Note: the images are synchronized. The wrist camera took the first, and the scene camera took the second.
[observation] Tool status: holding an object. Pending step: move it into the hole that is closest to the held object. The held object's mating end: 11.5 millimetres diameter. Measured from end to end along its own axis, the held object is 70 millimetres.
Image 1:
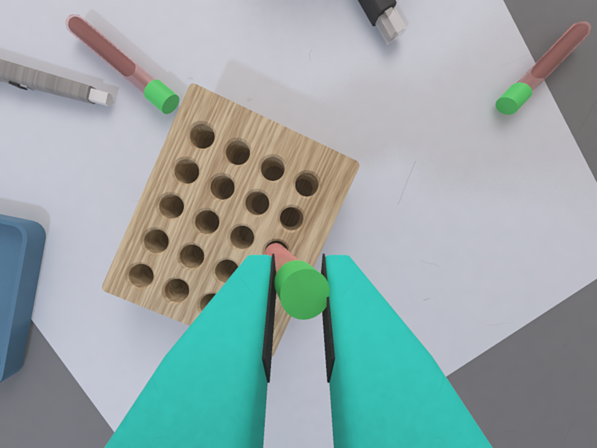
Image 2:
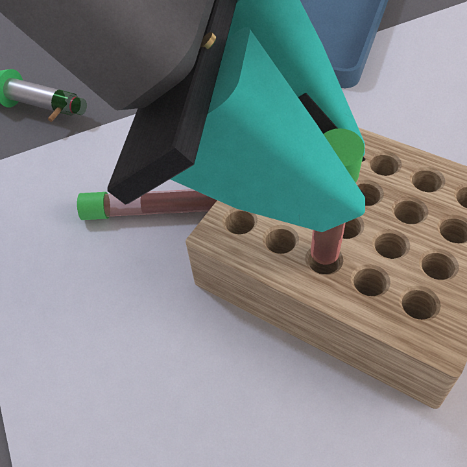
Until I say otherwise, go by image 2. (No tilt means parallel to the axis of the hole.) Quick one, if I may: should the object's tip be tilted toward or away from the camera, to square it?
Toward

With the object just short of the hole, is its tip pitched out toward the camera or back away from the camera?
Back away from the camera
